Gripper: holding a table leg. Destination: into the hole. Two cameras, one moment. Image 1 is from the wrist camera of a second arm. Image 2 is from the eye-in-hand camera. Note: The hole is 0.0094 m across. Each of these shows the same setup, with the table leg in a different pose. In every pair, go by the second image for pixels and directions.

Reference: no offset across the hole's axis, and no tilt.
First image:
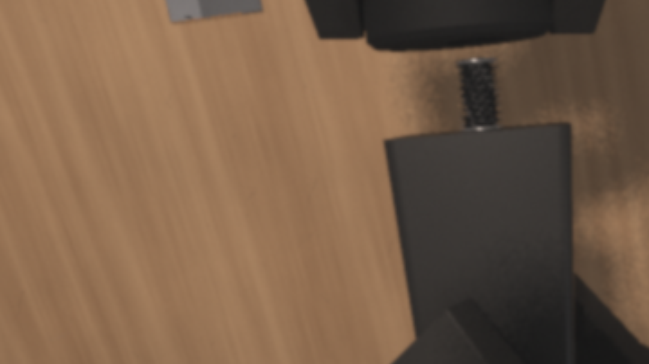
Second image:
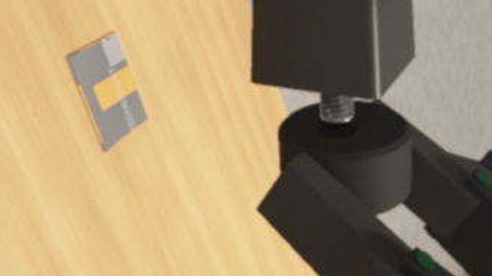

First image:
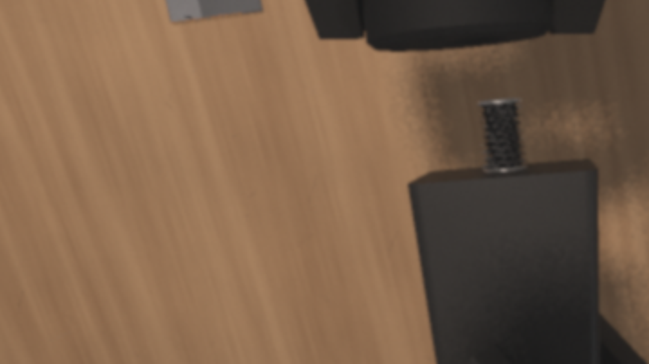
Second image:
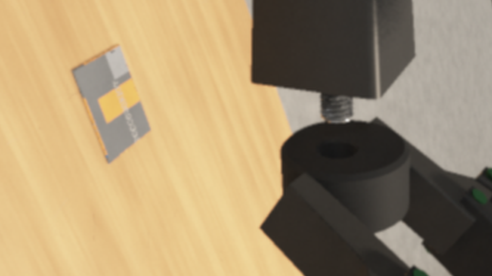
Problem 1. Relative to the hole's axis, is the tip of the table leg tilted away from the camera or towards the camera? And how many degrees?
0.0°
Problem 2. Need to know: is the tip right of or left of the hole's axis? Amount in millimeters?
0.0 mm
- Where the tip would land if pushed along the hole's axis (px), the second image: [337, 155]
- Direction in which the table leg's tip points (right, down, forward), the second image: [0.04, 0.94, 0.35]

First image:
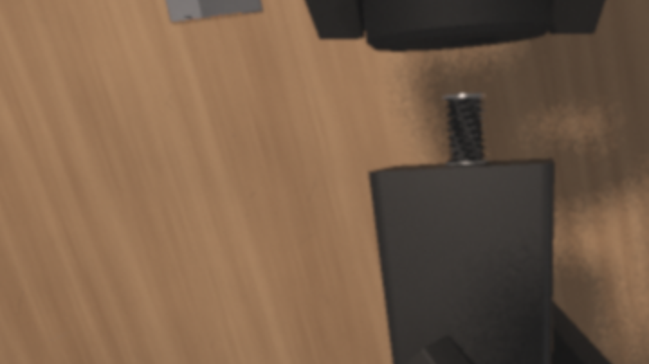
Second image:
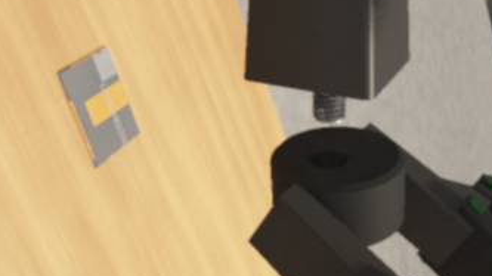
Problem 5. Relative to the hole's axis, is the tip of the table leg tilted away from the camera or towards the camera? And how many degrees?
1.0° towards
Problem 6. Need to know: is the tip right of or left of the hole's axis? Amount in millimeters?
0.1 mm right
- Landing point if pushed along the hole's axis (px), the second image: [329, 151]
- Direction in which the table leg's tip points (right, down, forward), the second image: [0.00, 0.94, 0.34]

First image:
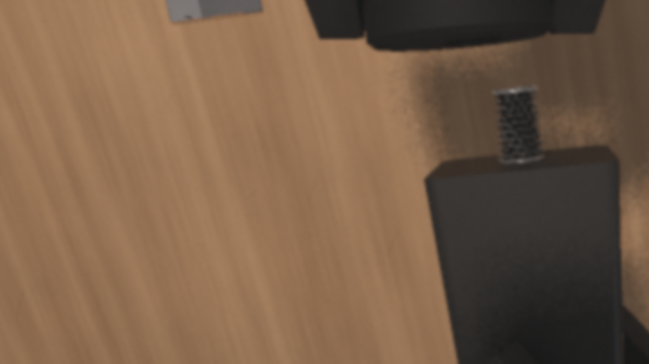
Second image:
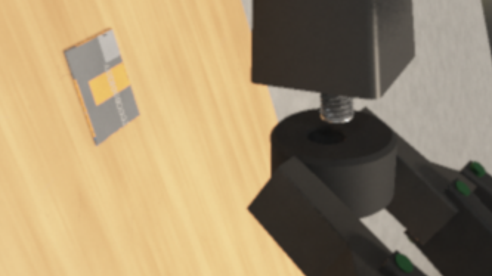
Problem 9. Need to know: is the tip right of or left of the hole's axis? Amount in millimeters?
2.4 mm right
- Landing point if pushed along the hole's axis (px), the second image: [335, 149]
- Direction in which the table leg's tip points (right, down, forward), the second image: [0.04, 0.93, 0.35]

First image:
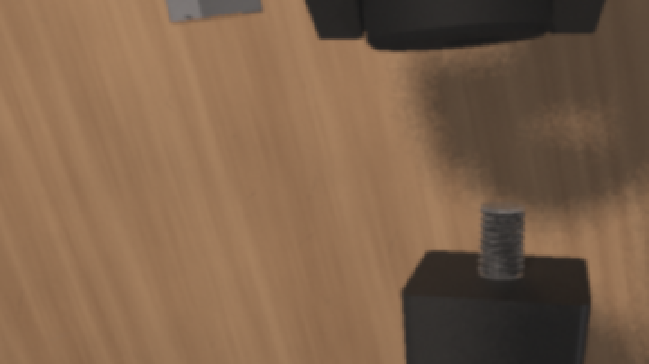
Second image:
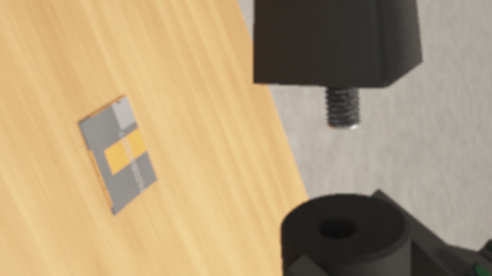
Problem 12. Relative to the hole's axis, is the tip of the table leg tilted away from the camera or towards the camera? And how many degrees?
7.8° towards
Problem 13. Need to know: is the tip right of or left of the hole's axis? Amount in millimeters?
2.1 mm right
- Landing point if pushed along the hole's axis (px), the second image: [346, 235]
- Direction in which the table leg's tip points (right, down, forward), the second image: [0.06, 0.98, 0.18]
